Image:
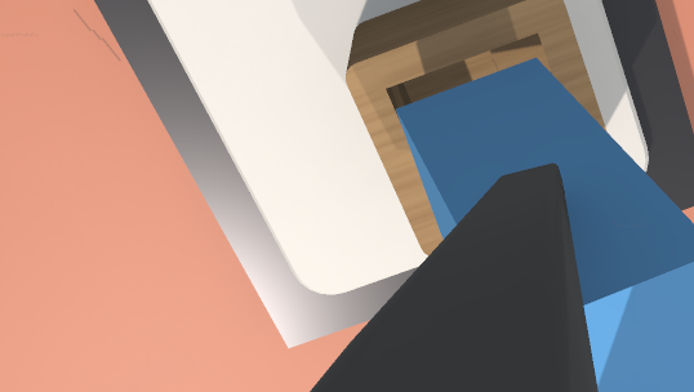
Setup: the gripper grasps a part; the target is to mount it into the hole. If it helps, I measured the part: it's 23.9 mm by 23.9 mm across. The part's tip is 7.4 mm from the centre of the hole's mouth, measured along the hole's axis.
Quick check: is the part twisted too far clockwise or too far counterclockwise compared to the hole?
clockwise

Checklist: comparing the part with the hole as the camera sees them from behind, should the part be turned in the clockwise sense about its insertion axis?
No

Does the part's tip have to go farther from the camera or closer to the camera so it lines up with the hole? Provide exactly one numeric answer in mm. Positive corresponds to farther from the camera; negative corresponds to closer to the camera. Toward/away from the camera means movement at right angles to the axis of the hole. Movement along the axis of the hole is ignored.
0.1

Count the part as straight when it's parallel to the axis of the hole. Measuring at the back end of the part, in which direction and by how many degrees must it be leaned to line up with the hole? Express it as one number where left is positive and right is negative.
+11°

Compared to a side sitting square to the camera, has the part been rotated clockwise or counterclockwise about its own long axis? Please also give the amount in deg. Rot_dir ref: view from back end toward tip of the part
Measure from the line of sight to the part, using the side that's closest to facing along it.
15° clockwise

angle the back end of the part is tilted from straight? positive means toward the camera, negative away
-2°

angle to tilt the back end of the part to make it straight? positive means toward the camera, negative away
+2°
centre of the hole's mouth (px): [489, 132]
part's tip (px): [487, 148]
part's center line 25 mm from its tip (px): [530, 212]
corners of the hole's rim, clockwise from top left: [385, 88], [537, 32], [587, 174], [445, 225]
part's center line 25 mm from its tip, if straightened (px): [496, 212]
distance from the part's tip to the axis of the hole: 0.8 mm
